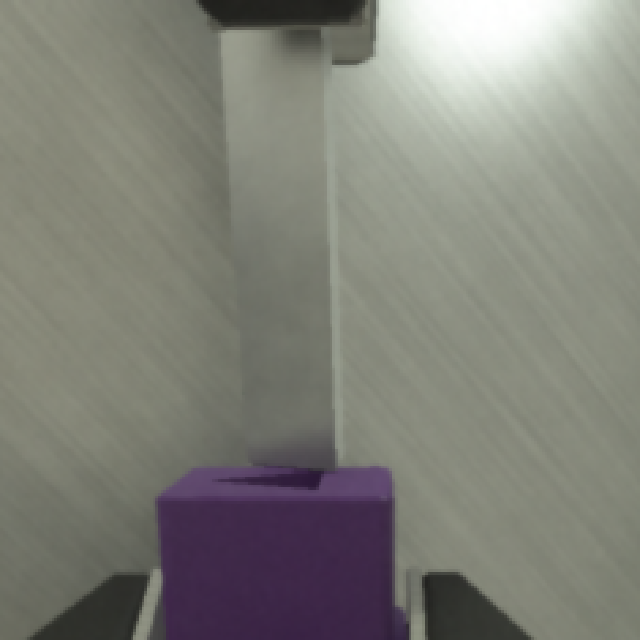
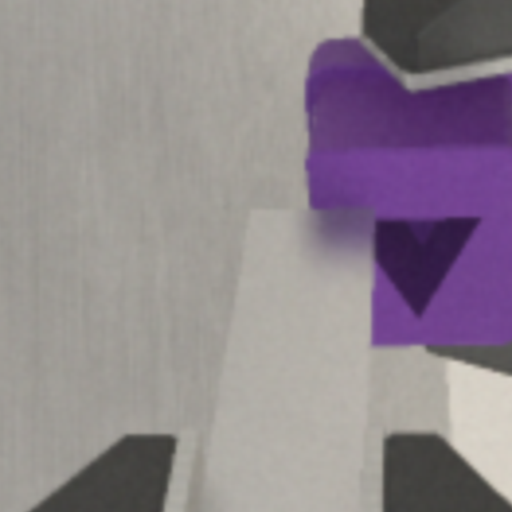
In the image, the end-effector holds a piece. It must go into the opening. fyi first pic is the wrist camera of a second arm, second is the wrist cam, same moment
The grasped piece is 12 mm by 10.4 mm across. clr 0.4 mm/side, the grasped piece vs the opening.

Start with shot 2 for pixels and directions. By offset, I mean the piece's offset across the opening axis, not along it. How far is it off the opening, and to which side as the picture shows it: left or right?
10 mm to the left

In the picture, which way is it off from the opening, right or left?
left

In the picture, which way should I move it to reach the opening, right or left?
right

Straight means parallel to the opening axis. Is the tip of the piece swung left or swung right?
It's swung left.
